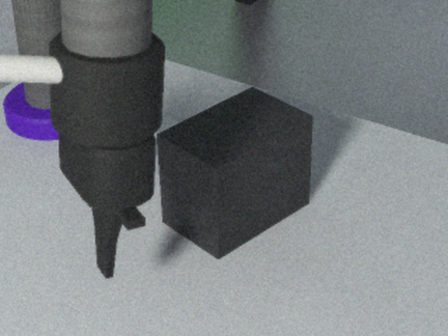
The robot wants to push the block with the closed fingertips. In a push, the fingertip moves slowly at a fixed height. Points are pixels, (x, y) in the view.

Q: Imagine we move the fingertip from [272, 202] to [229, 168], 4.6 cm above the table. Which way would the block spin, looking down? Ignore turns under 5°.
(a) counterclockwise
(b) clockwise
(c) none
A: b
